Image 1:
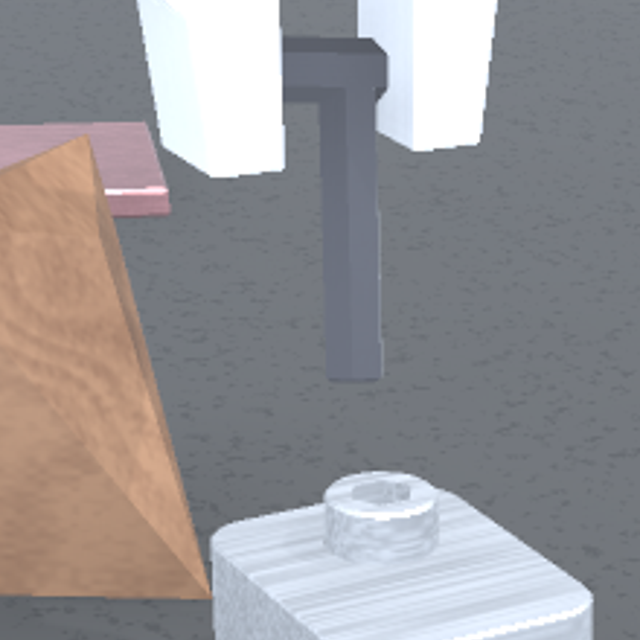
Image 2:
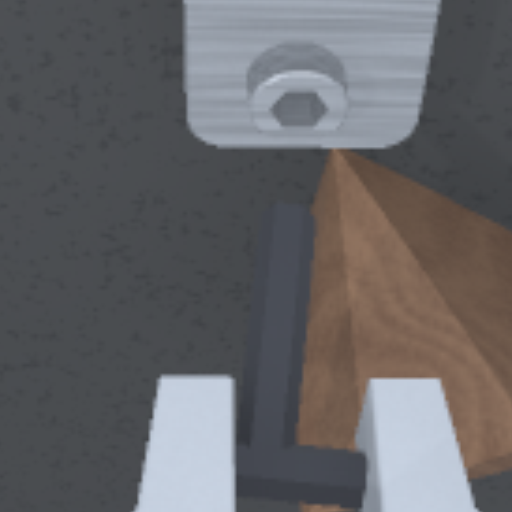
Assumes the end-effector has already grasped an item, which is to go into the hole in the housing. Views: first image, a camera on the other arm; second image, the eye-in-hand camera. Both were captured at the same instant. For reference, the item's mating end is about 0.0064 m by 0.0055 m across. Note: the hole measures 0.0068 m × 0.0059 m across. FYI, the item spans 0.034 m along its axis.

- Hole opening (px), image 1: [381, 492]
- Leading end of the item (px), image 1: [354, 380]
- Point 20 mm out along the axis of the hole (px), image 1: [379, 302]
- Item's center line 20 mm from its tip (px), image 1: [349, 179]
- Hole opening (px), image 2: [299, 110]
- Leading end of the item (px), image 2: [288, 213]
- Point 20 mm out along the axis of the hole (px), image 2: [310, 241]
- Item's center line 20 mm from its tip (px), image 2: [272, 376]
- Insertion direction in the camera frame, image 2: [0.00, -0.88, 0.47]
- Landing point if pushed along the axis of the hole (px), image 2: [284, 157]
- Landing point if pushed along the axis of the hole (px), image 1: [355, 463]

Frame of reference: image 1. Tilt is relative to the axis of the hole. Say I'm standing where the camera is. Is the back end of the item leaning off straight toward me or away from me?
Away

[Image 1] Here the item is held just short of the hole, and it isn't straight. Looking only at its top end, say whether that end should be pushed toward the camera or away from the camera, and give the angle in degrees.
Toward the camera, 16°

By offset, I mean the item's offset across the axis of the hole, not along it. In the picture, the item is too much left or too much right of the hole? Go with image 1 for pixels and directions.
Too much left

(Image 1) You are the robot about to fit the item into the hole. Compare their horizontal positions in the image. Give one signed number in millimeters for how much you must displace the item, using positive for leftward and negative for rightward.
-2.6 mm

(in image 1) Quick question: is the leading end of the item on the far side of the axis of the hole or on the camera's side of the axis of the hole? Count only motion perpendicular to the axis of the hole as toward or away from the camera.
Far side

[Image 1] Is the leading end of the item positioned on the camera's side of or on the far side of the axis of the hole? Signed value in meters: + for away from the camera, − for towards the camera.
0.0076
